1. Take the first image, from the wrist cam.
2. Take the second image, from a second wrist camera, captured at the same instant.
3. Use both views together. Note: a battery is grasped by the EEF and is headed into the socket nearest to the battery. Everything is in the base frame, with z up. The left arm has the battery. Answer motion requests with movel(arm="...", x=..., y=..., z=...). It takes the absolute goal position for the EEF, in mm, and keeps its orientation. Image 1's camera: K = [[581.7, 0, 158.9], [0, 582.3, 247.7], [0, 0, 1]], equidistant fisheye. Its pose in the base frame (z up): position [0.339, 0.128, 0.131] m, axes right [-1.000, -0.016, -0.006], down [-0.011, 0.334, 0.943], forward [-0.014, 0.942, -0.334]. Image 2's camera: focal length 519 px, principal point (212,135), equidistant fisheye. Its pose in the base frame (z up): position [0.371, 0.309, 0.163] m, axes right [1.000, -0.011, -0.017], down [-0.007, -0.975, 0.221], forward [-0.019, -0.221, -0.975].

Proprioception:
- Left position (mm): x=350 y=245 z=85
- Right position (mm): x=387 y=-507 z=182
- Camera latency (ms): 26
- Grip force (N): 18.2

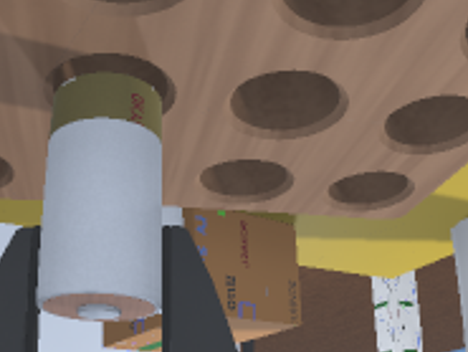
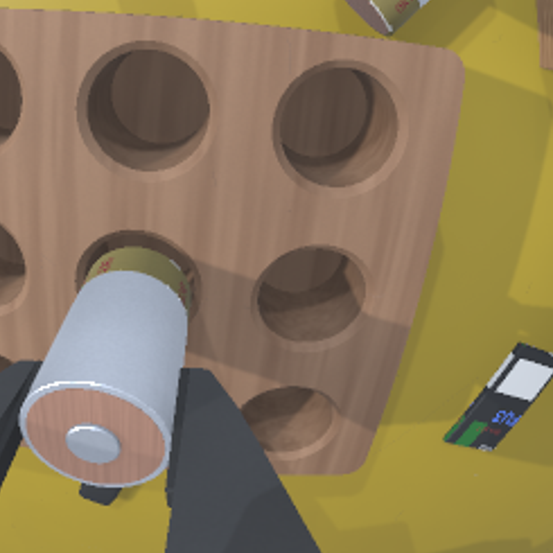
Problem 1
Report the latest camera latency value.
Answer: 26 ms
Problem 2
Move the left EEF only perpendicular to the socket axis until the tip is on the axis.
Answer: movel(arm="left", x=350, y=245, z=85)
